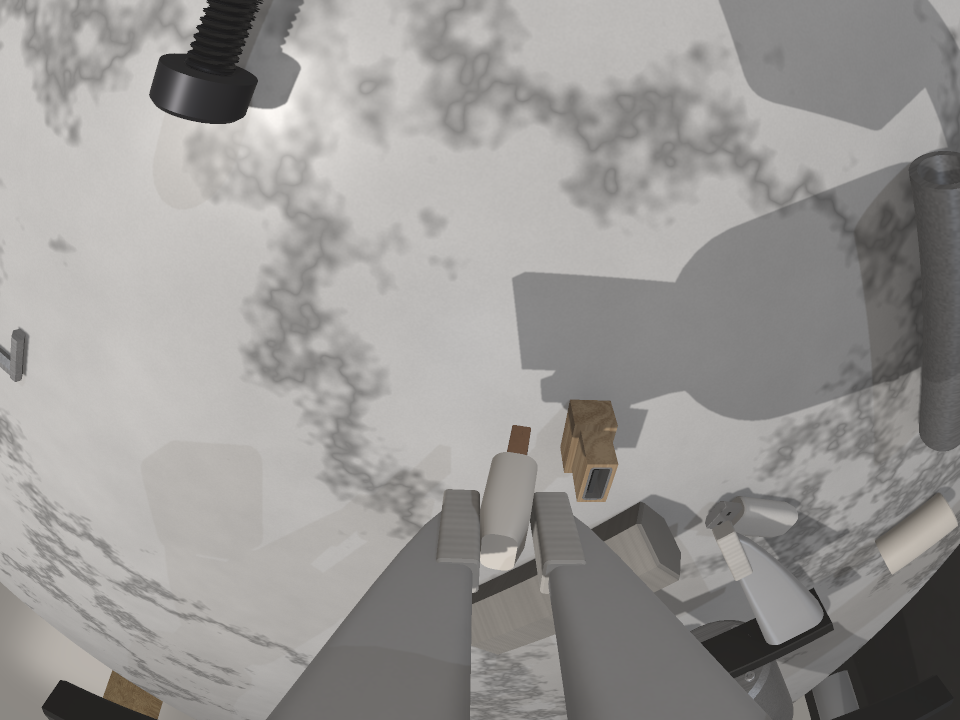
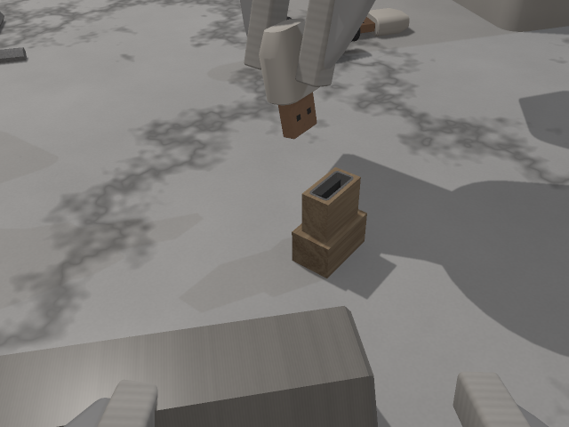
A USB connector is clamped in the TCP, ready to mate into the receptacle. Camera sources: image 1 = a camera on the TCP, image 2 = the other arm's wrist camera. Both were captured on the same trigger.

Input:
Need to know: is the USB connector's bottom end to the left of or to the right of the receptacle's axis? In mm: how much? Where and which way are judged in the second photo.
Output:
left, 9 mm
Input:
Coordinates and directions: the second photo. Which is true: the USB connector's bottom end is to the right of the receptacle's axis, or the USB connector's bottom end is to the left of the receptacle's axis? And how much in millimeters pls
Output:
left, 9 mm
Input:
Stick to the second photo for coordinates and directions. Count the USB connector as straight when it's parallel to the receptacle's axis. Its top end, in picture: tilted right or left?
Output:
left
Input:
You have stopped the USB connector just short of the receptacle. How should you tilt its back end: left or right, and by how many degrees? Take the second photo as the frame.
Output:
Right, 8°
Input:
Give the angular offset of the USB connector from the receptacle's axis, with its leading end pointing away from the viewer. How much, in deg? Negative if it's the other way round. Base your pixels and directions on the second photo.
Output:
-6
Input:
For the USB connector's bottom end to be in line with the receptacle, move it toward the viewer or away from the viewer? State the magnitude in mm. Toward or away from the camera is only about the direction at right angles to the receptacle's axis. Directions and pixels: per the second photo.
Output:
toward, 27 mm
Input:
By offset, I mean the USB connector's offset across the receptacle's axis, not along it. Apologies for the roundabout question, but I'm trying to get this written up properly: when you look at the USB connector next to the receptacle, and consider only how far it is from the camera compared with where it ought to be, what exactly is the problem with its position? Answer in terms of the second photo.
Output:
It's too far from the camera
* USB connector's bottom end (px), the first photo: (519, 443)
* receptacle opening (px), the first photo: (597, 484)
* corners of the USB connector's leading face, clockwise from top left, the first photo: (512, 423), (531, 426), (526, 461), (508, 458)
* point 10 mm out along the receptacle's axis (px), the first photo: (602, 512)
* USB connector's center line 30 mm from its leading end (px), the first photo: (499, 545)
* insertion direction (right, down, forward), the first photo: [0.01, -0.58, 0.82]
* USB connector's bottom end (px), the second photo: (300, 130)
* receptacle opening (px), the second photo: (331, 185)
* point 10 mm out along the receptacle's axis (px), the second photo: (333, 153)
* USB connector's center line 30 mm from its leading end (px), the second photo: (285, 32)
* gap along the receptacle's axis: 1 mm
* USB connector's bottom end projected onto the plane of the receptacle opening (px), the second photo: (300, 134)
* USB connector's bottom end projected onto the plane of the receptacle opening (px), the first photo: (519, 439)
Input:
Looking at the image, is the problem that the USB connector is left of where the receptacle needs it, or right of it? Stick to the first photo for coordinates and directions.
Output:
It's left of it.
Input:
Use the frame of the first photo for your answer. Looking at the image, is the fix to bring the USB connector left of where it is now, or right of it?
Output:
The fix is to bring it right.
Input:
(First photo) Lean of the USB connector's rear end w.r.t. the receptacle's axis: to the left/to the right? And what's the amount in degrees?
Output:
left, 10 deg
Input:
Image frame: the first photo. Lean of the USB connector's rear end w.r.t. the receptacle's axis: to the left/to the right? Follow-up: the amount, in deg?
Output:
left, 10 deg
